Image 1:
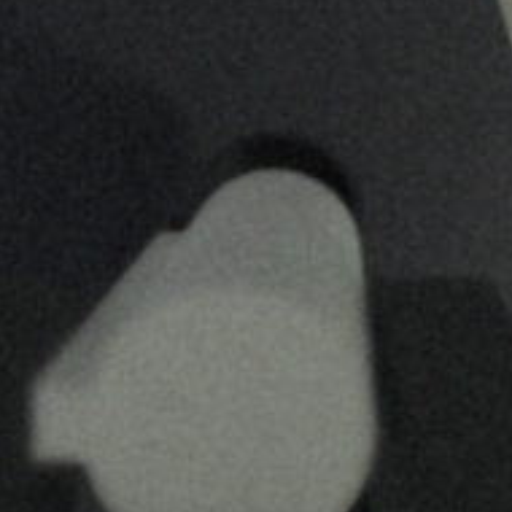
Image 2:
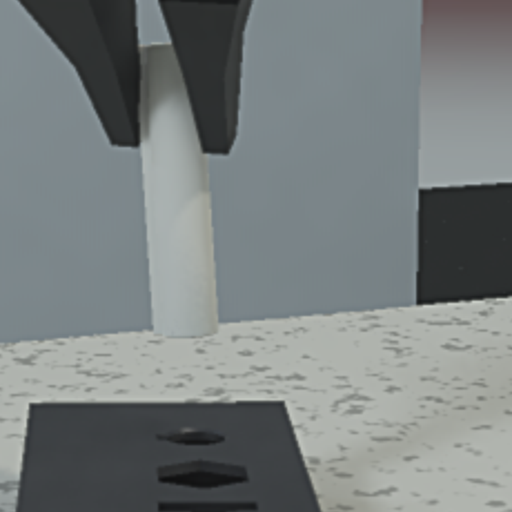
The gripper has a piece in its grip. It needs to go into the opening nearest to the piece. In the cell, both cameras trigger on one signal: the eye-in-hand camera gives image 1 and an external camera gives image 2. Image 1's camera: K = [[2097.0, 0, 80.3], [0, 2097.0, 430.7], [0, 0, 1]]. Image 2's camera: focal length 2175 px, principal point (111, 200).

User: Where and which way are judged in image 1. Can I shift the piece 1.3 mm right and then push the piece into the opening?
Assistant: No. Tilt the piece's tail end 4.6 deg right and 2.5 deg down in the image, pivoting on its tip. Twist it 19.4 deg counterclockwise, as seen from its tail end. Then make that move, and slide it straight in.
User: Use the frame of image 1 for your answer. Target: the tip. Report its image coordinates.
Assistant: (273, 256)
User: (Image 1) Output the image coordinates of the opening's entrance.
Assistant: (276, 217)
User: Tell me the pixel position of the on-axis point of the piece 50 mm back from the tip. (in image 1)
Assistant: (236, 387)
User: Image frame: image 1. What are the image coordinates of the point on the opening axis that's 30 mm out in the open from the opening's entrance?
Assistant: (300, 284)
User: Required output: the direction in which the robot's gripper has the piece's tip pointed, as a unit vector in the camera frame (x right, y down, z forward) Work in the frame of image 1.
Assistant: [0.12, -0.19, 0.97]
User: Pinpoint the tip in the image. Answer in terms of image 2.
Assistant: (190, 333)
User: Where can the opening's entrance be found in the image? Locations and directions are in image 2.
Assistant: (196, 436)
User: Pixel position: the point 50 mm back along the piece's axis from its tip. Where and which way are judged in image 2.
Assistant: (175, 90)
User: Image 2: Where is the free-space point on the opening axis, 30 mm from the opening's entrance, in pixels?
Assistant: (196, 293)
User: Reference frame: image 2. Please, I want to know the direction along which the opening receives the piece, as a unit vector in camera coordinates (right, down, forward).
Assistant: [0.00, 0.99, 0.16]
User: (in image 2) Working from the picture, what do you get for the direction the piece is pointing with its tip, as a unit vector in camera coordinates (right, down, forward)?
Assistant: [0.07, 0.99, 0.09]
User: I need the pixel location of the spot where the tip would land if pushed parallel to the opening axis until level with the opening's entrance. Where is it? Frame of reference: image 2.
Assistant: (190, 435)
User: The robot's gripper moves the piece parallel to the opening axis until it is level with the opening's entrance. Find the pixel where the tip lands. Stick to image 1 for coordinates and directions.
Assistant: (259, 212)
